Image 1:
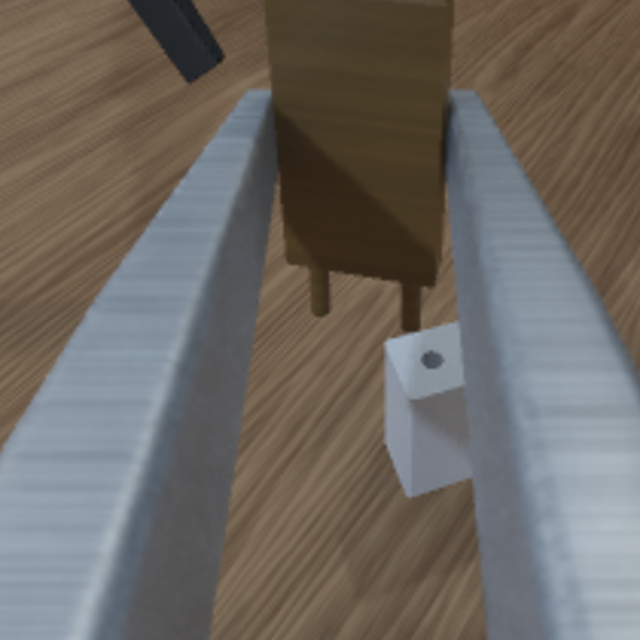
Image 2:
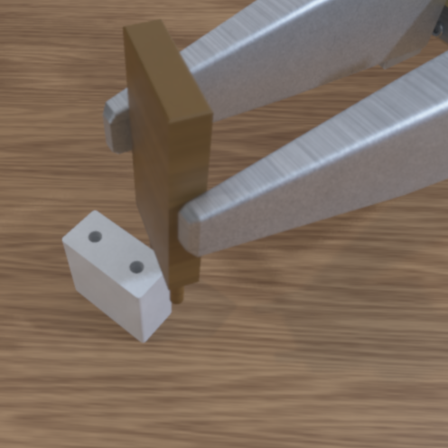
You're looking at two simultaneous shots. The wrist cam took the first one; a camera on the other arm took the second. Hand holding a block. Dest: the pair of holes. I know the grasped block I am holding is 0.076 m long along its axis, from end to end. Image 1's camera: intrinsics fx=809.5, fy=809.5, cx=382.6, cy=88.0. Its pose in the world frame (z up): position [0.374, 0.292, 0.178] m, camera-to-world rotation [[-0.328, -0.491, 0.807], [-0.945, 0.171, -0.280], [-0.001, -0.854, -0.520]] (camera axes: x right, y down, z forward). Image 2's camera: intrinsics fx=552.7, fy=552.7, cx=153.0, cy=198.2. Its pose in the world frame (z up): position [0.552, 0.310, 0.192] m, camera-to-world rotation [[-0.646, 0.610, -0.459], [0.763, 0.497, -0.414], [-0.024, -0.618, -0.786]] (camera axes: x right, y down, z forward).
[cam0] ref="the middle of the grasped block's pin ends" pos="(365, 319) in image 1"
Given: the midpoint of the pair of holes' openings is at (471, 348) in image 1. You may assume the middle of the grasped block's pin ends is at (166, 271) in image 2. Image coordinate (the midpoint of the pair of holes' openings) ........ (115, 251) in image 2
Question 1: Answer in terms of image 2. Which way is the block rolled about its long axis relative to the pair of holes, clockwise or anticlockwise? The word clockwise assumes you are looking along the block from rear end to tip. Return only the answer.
clockwise

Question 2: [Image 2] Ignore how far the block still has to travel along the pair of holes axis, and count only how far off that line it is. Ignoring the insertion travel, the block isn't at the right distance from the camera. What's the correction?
Move it farther from the camera.

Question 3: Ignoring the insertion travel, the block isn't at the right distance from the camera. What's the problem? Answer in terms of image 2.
It's too close to the camera.

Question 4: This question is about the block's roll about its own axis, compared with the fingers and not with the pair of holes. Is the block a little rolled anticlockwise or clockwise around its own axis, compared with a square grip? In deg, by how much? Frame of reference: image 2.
clockwise, 13.1°

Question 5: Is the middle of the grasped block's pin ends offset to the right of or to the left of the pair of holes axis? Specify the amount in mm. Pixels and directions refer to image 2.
right, 15.3 mm

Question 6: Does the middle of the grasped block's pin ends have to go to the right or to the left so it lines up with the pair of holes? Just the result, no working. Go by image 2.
left
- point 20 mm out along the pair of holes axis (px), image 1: (476, 283)
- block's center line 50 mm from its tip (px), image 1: (361, 117)
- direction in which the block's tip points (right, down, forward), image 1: [0.00, 0.85, 0.52]
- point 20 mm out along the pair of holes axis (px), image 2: (110, 216)
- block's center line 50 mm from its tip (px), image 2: (165, 156)
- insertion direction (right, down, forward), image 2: [0.02, 0.62, 0.79]
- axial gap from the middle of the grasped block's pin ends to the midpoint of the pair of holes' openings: 15.5 mm
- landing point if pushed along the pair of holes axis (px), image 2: (166, 296)
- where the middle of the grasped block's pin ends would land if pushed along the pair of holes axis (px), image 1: (366, 370)
